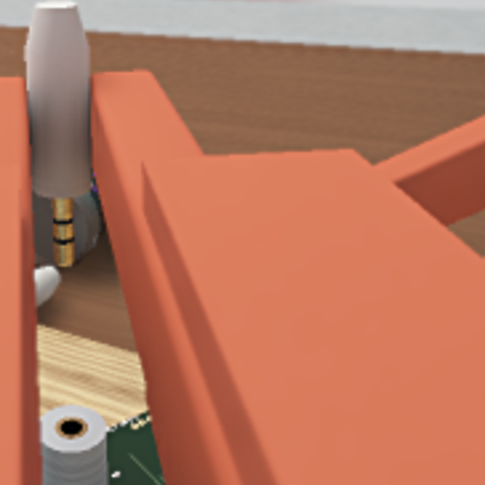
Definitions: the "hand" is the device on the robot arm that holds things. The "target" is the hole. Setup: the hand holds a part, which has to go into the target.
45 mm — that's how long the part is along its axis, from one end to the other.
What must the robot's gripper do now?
It's lined up and straight, so guide it straight in.
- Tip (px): [64, 262]
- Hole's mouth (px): [71, 427]
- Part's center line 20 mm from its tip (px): [60, 152]
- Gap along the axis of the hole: 32.7 mm
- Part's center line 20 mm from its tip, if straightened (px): [61, 152]
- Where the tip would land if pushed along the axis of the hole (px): [70, 427]
